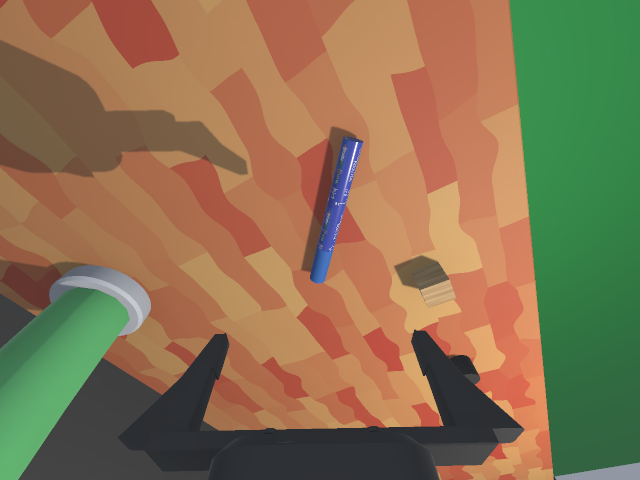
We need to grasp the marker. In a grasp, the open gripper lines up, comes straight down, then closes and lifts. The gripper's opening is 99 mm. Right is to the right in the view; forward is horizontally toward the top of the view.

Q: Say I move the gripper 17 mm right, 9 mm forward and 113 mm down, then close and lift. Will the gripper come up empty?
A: Yes

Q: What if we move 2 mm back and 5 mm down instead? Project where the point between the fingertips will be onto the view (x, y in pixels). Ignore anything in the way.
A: (320, 331)

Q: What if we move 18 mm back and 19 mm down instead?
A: (319, 330)

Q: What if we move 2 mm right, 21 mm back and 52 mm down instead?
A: (322, 296)

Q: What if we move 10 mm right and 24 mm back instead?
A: (336, 363)
